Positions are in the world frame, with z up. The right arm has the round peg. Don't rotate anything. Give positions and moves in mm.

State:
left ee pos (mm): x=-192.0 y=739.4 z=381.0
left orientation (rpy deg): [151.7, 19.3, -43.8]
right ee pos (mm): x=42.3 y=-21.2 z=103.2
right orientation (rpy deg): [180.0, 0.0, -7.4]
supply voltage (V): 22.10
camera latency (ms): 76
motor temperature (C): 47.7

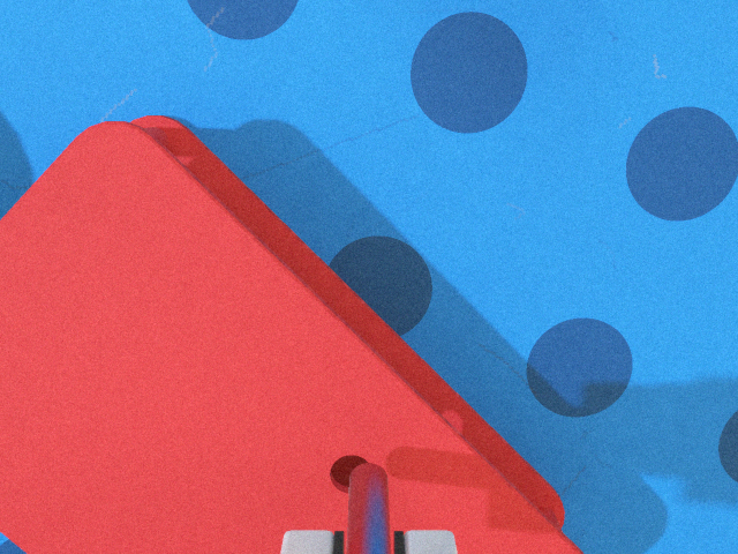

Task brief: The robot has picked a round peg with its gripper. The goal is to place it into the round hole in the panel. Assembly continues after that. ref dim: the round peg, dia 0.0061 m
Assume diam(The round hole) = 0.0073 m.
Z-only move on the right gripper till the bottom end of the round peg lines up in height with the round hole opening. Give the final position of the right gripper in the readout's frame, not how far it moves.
x=42.3 y=-21.2 z=96.9

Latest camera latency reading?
76 ms
